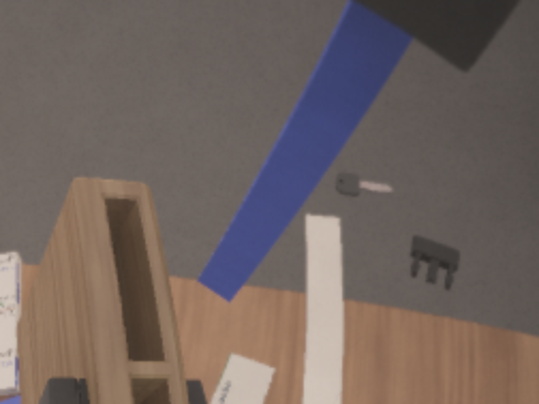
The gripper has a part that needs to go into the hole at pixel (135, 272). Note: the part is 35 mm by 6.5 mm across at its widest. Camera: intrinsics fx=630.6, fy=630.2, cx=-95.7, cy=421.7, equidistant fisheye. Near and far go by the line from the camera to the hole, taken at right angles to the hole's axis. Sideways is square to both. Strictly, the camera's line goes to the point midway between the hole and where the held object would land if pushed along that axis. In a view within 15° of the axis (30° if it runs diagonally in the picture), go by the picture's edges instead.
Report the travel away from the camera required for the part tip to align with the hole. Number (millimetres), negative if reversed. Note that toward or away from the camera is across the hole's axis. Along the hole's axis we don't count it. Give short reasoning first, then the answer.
Tip at [252, 221], hole at [135, 272]
Gap along the axis ≈ 19.3 mm
Pushed straight in, it lands at [209, 272]
Its miss has a component of 46.2 px away from the camera
Scale that way ≈ 3.93 px/mm
Offset = 46.2 / 3.93 = 11.8 mm
=> -11.8

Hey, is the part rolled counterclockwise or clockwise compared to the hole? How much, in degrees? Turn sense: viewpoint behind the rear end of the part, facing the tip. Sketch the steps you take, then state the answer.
Across its tip, its midline runs from [237, 211] to [267, 231]
Matched to the hole, that would run from [236, 221] to [268, 222]
So it's rolled about 38° clockwise
=> Clockwise, 38°

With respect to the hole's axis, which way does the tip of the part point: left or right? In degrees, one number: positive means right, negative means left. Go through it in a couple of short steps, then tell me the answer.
Tip at [252, 221]
30 mm back along its center line: [319, 111]
If it were straight, that would be at [340, 112]
The difference has a component of 18.5 px left
At about 7.22 px/mm, that's 18.5 / 7.22 = 2.6 mm
Its rear end leans asin(2.6 / 30) = 5° that way, so its tip points right
=> 5

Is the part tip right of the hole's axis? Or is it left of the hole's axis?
Right

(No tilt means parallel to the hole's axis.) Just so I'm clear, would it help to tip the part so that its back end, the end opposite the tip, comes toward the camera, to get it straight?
No

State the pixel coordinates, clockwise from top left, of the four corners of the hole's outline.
[104, 195], [138, 198], [166, 360], [130, 359]

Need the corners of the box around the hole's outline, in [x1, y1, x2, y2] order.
[104, 195, 166, 360]
